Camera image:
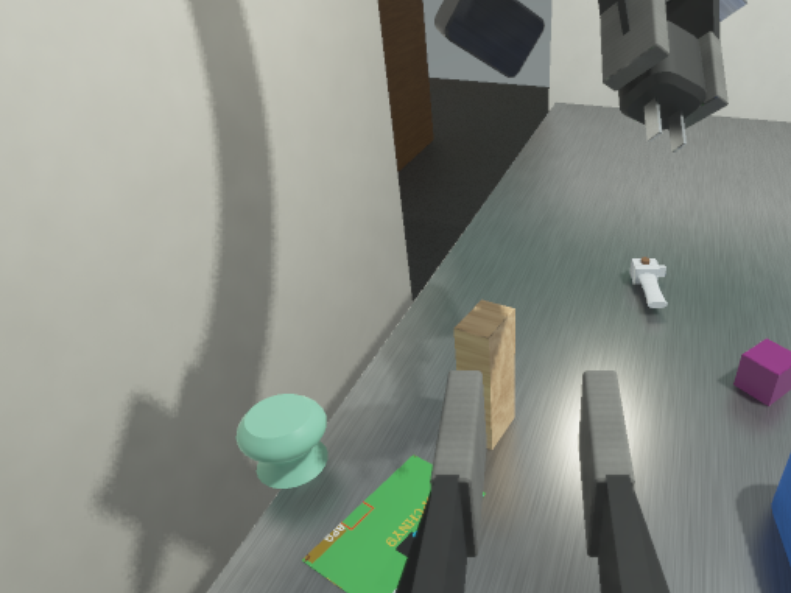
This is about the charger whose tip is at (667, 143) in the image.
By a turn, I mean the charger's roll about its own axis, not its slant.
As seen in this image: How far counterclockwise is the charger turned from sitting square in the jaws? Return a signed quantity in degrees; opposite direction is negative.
9
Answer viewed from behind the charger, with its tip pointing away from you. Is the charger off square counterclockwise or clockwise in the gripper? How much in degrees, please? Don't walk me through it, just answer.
9 degrees clockwise
